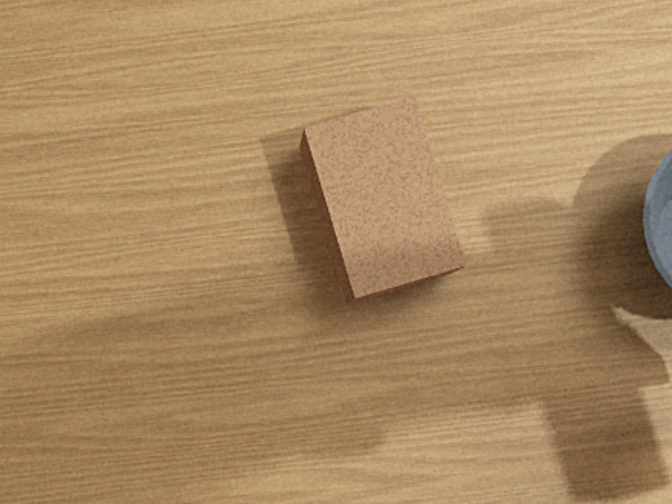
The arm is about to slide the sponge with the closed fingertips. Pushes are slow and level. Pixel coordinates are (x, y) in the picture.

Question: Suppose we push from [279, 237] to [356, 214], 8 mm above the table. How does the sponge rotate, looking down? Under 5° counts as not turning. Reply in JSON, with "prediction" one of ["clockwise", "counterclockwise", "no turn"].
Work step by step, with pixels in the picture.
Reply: In the picture, it goes mostly right.
The center of mass is at [379, 203].
The push's line passes through the center of mass.
Pushing right, through the center of mass, slides it with almost no turn.
Answer: {"prediction": "no turn"}
